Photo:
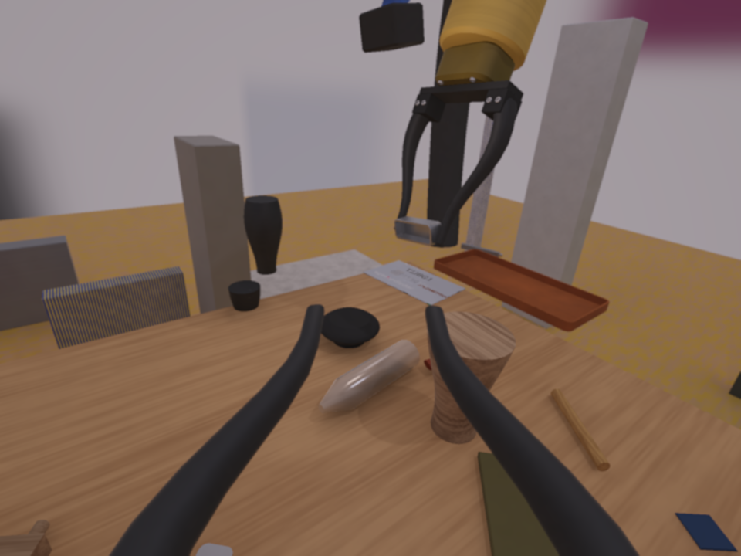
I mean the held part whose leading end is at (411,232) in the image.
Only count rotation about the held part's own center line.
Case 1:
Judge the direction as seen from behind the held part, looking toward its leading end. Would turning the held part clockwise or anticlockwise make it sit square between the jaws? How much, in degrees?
5° anticlockwise
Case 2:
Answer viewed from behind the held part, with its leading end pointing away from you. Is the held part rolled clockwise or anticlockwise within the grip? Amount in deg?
5° clockwise
